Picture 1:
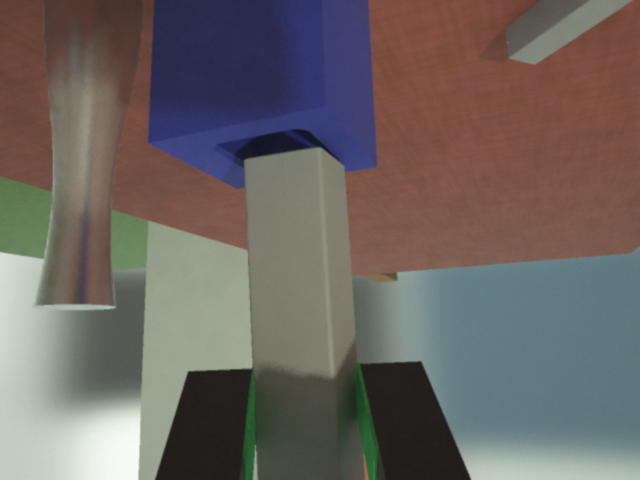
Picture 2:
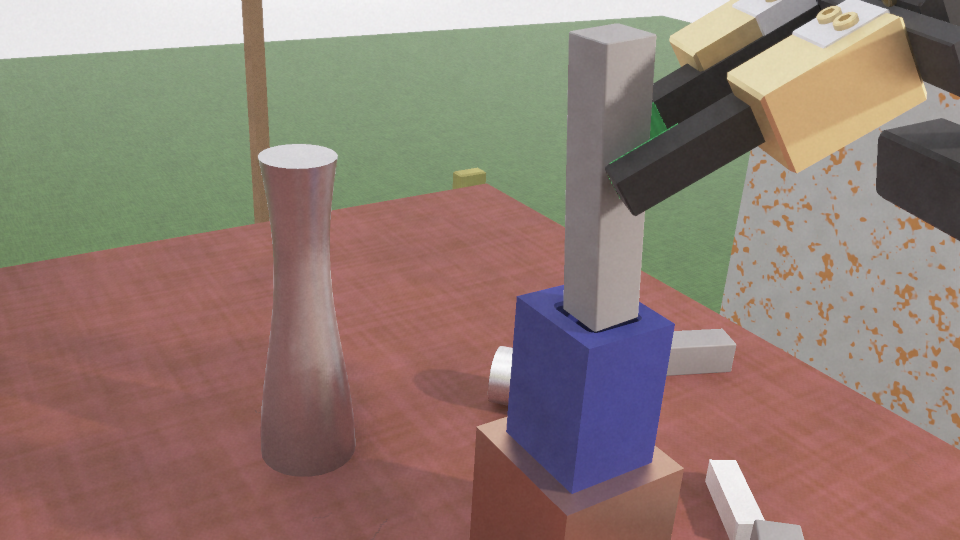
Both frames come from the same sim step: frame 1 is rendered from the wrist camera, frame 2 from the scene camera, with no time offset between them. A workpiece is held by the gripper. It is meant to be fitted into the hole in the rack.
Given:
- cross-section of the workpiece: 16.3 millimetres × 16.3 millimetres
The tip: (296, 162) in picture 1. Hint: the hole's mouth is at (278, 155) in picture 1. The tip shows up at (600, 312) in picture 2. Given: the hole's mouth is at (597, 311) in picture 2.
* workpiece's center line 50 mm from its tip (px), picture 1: (310, 412)
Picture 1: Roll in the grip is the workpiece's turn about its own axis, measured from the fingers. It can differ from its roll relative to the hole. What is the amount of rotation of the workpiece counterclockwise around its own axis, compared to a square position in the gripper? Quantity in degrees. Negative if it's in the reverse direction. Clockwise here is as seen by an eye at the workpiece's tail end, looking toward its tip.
22
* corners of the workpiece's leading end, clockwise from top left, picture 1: (241, 158), (320, 145), (345, 165), (276, 176)
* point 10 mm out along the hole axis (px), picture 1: (279, 201)
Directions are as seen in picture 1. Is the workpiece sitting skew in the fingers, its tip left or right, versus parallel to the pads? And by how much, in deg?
left, 1°
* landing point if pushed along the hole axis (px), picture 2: (599, 317)
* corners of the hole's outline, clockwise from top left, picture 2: (553, 305), (601, 292), (642, 318), (592, 332)
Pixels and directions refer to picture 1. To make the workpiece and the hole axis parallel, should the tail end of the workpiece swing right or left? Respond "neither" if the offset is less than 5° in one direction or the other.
neither
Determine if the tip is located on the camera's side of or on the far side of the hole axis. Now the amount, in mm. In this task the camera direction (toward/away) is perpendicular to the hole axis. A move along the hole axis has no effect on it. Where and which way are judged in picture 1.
far side, 0.2 mm
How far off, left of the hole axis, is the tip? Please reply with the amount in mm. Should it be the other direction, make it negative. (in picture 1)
-3.6
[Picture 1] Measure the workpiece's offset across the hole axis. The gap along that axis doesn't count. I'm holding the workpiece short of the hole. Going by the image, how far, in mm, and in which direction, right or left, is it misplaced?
3.6 mm, right
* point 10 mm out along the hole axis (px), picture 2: (601, 282)
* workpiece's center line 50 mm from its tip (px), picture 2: (607, 154)
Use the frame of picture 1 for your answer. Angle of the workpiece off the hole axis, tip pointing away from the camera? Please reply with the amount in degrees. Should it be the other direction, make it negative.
-5
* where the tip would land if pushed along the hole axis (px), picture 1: (296, 155)
